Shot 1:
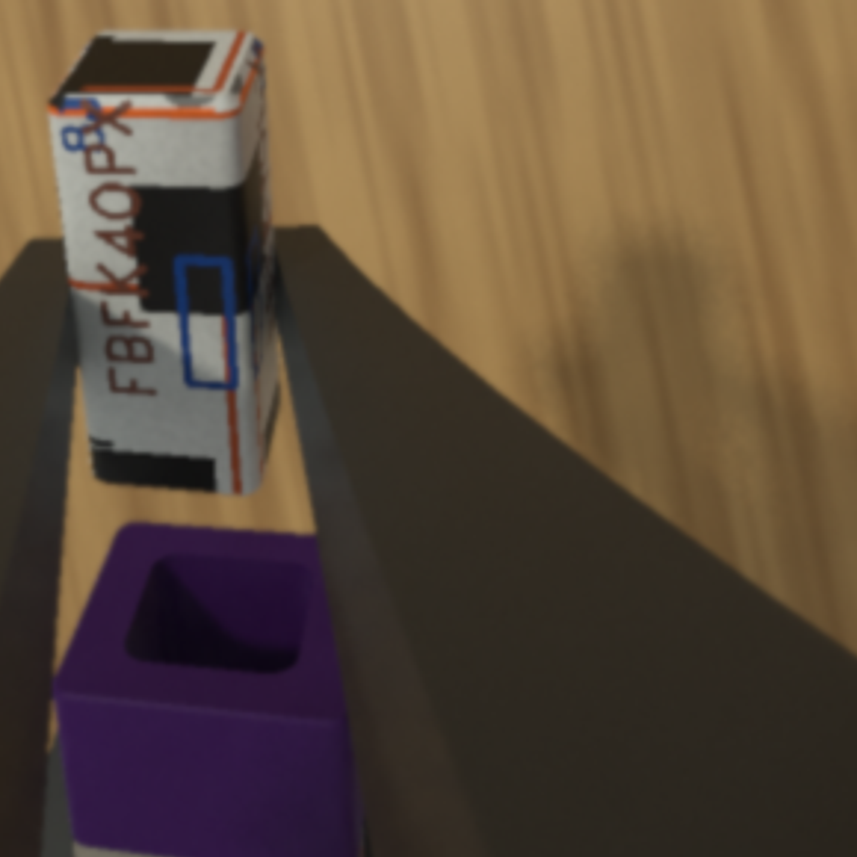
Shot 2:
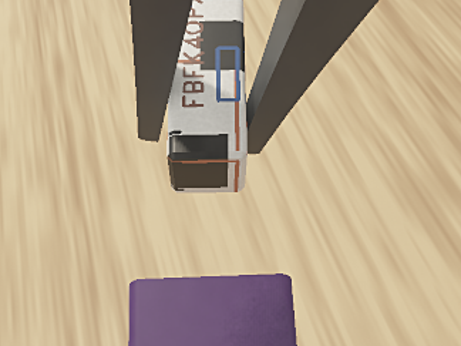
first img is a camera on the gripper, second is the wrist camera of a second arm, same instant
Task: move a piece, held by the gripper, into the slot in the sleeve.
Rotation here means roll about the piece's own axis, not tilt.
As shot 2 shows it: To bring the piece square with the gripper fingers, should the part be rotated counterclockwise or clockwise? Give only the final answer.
clockwise
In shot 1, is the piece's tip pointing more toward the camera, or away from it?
away
